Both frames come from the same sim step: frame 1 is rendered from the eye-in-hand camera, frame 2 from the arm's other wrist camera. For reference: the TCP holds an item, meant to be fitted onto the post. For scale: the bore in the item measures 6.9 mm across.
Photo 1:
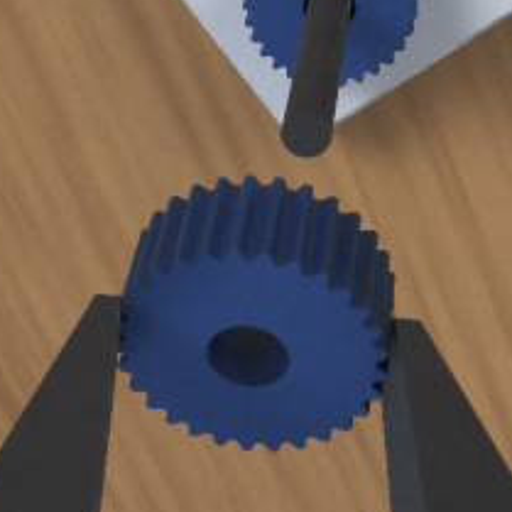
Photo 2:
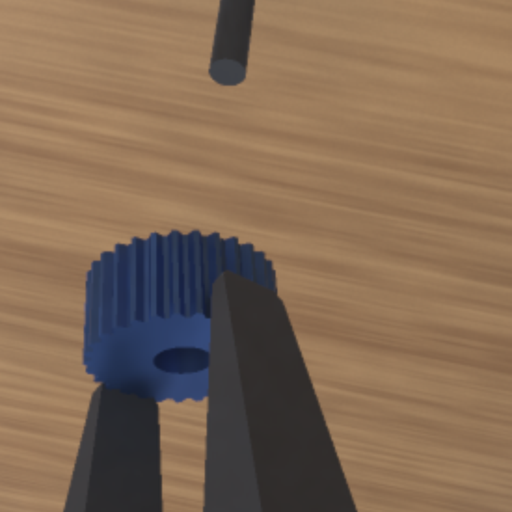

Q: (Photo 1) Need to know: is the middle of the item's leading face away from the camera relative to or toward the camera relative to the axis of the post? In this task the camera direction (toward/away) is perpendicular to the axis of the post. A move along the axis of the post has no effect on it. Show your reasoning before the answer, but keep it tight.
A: Photo 1: leading end at [262, 279], post at [306, 134]
Photo 2: leading end at [180, 279], post at [227, 72]
Let g be the gap along the axis, d the offset away from photo 1's camera, and s the offset to the right in photo 1
s ≈ -1.5 mm
In photo 1 it looks 13.0 mm out along the axis: 0.41 g + 0.91 d + 0.01 s = 13.0
In photo 2 it looks 25.1 mm out along the axis: 0.71 g + 0.39 d - 0.59 s = 25.1
Solving: g = 34.9 mm, d = -1.4 mm
So: toward
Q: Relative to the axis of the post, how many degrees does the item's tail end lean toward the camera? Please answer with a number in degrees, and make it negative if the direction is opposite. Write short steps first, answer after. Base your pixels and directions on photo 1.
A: If it were straight, the item would be seen about 30° from end-on
It's seen about 42° from end-on
Its tail end leans 42 - 30 = 12° away from the camera, so its leading end points toward the camera
So: -12
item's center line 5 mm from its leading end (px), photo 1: [255, 317]
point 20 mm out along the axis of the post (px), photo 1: [291, 219]
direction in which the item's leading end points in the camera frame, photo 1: [0.20, -0.63, 0.75]
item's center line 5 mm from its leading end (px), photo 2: [182, 319]
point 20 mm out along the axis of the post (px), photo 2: [211, 181]
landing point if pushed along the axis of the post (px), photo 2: [213, 72]
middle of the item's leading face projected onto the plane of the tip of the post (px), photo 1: [294, 120]
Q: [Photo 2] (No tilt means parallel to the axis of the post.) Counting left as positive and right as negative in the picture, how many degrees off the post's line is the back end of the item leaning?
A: -10°
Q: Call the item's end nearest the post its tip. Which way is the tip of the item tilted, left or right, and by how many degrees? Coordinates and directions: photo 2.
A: Left, 10 degrees
